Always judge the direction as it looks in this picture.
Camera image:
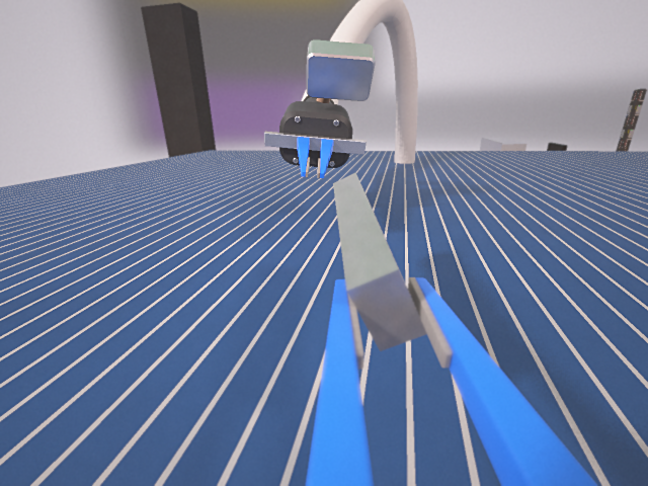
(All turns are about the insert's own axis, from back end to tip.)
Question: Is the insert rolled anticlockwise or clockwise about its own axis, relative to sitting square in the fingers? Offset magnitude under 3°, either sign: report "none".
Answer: Anticlockwise

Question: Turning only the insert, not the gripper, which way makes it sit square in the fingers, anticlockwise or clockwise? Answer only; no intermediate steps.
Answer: Clockwise
